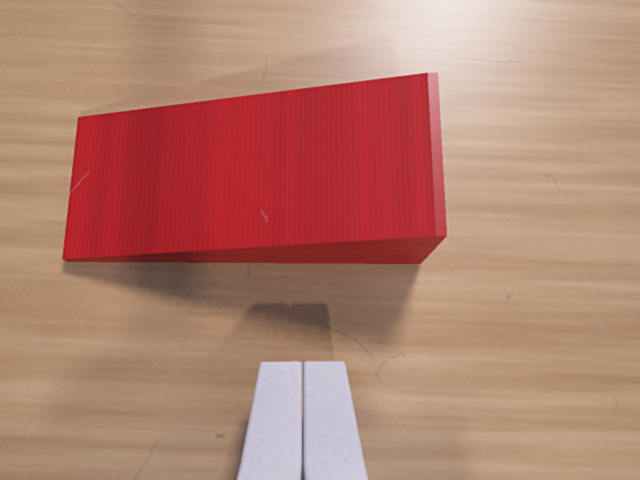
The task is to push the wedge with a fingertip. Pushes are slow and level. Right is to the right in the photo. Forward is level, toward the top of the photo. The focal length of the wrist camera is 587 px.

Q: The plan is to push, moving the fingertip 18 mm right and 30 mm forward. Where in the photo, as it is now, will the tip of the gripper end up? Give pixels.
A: (394, 223)

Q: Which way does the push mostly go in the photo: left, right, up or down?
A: up

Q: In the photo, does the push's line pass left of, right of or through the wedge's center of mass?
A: Right of it

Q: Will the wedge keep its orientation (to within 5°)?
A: No
